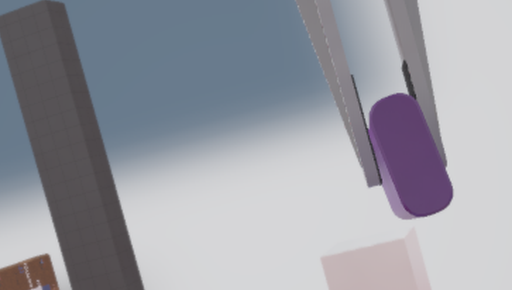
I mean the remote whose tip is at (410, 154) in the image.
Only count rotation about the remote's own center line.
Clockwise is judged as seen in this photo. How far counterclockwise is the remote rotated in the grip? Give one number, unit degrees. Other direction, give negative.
6
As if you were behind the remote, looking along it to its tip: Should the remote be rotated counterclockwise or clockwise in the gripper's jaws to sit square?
Counterclockwise
